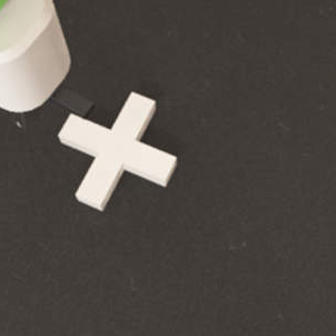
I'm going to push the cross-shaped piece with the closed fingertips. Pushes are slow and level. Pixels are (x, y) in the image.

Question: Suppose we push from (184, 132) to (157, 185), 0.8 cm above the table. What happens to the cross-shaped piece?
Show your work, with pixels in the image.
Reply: In the image, it goes mostly down.
The center of mass is at (117, 149).
The push's line passes right of the center of mass.
Pushing down, right of the center of mass, turns it clockwise.
Answer: It slides, and turns clockwise by about 30° (seen from above).
